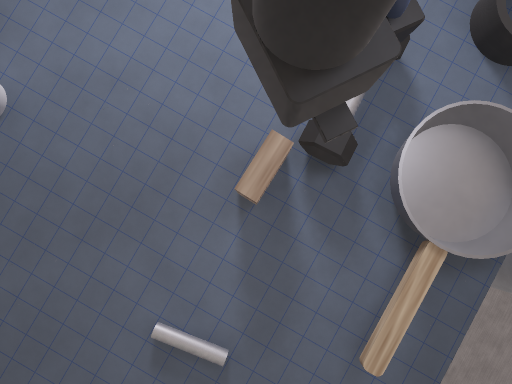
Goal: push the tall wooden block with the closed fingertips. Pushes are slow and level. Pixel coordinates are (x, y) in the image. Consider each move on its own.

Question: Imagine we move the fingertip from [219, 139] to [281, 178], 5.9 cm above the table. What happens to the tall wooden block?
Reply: It starts to tip over.

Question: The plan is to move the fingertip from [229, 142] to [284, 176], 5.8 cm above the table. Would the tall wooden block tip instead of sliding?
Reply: Yes

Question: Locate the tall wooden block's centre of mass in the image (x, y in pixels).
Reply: [263, 170]
